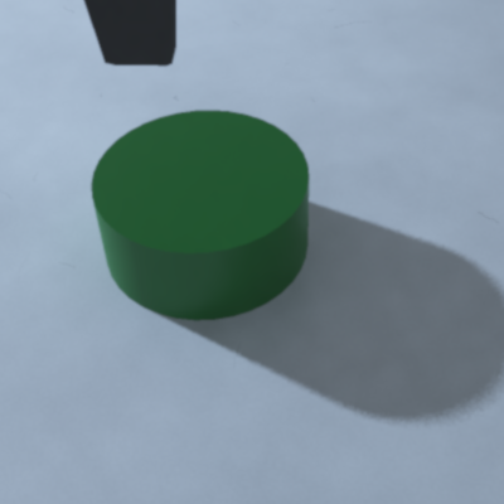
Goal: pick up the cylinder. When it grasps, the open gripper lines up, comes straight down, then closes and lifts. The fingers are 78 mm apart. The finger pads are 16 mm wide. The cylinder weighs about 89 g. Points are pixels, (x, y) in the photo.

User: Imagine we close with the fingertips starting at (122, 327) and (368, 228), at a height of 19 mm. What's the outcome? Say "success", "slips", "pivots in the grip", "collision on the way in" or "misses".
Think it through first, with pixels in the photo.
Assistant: Way in: clear.
The fingers overlap it by 10 mm from their tips.
They meet a corner or a slope.
That's too steep for friction to hold.
Answer: slips
